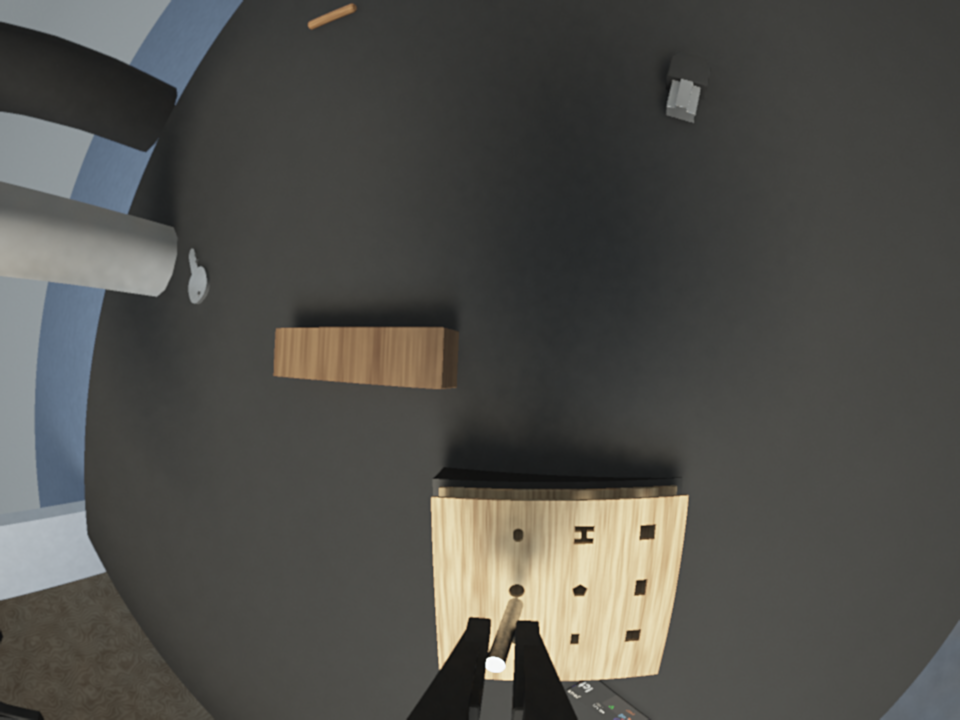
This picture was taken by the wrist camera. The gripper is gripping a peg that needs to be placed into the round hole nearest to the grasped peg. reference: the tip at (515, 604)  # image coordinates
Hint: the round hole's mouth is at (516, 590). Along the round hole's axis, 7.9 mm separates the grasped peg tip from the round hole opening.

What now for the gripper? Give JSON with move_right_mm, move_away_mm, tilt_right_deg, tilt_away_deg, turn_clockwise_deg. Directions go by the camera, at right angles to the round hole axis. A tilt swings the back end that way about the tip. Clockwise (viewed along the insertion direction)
{"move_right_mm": 0.0, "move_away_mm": -0.7, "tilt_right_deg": 7, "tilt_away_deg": 0, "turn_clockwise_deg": 0}
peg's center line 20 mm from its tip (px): (503, 639)
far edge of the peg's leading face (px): (514, 610)
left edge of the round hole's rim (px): (508, 590)
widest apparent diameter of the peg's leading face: 16 px
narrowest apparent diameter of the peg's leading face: 13 px
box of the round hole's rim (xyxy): [508, 584, 524, 597]
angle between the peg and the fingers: 8°
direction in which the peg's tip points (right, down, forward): [0.22, 0.04, 0.97]
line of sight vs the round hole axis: 31°
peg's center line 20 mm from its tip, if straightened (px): (512, 640)
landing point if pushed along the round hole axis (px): (516, 592)
